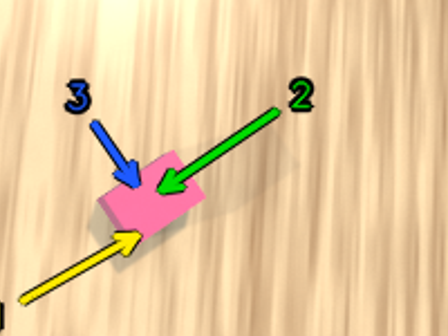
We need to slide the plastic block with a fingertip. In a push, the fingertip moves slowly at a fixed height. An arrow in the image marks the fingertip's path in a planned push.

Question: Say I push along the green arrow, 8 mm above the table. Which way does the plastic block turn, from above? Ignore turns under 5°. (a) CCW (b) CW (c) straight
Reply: c
